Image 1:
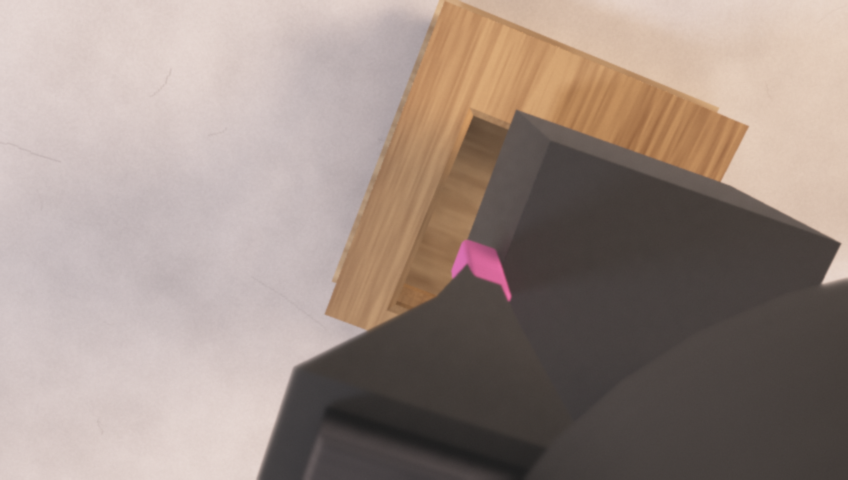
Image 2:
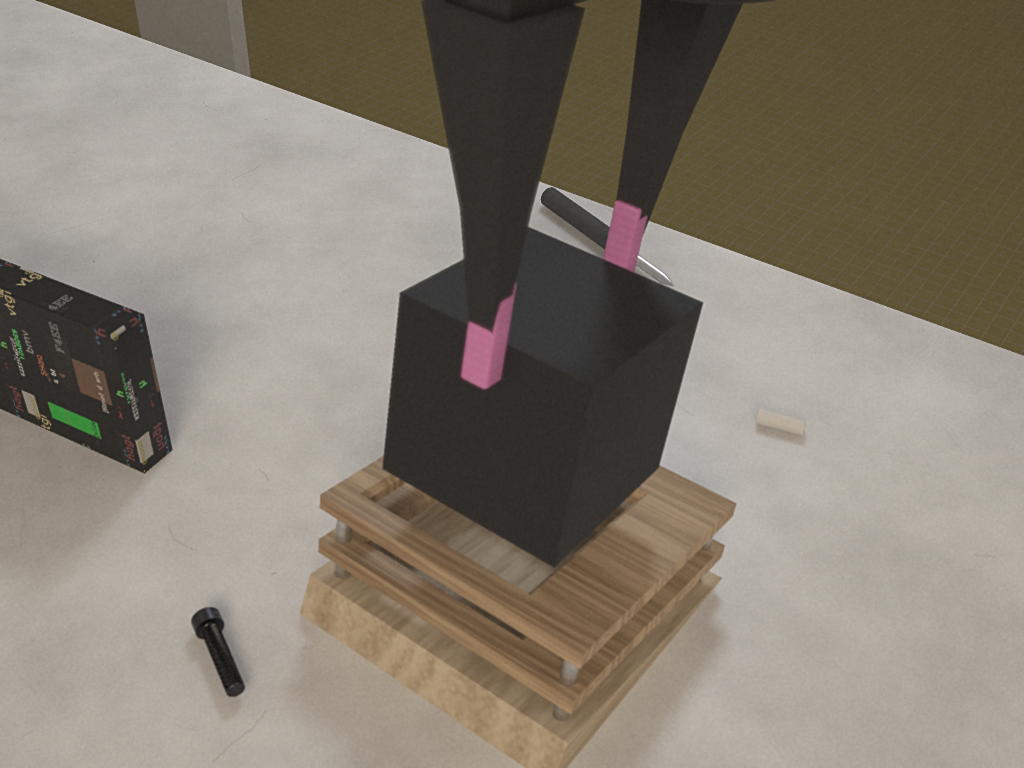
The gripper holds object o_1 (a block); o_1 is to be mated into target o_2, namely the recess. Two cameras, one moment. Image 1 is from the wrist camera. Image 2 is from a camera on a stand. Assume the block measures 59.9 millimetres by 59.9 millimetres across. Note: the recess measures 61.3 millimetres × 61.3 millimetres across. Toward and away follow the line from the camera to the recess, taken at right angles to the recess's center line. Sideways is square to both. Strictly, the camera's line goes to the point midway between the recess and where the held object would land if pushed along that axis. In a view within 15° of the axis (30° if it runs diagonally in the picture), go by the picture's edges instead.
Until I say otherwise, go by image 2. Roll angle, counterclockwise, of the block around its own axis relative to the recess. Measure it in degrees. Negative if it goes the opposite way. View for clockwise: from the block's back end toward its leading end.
+2
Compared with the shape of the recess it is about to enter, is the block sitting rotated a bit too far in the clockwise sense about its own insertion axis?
No
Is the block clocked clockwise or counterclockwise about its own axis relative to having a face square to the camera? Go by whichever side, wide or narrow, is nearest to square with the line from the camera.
clockwise
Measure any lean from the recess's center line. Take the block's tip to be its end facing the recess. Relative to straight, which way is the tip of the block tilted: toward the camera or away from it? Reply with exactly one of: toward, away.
away
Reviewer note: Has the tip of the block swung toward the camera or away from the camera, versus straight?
The tip has swung 2° away from the camera.
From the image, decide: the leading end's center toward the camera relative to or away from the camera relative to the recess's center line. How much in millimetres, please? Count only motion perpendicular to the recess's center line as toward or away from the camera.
toward, 12 mm
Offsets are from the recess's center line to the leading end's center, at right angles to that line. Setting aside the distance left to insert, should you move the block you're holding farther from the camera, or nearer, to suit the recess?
Farther
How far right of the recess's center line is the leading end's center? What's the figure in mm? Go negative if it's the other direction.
+4
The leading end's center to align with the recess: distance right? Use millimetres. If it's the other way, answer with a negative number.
-4
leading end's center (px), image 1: (580, 253)
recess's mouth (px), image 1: (530, 252)
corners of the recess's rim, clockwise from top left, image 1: (473, 116), (672, 195), (582, 377), (395, 306)
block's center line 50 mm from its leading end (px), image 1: (625, 317)
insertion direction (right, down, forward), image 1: [0.02, -0.29, 0.96]
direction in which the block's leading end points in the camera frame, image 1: [0.00, -0.25, 0.97]
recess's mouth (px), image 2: (507, 493)
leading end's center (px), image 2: (524, 468)
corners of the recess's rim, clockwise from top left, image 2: (369, 493), (489, 416), (639, 494), (528, 588)
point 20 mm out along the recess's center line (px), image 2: (514, 442)
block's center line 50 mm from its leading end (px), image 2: (551, 325)
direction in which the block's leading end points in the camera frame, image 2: [-0.14, 0.82, 0.55]
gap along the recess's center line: 19 mm
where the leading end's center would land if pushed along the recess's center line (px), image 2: (516, 519)
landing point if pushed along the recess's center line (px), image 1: (569, 232)
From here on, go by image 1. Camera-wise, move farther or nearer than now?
Farther
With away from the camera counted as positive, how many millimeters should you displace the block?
1 mm
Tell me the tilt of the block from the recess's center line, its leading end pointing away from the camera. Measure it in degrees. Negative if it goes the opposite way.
+1
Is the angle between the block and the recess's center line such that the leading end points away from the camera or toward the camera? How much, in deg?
away, 1°
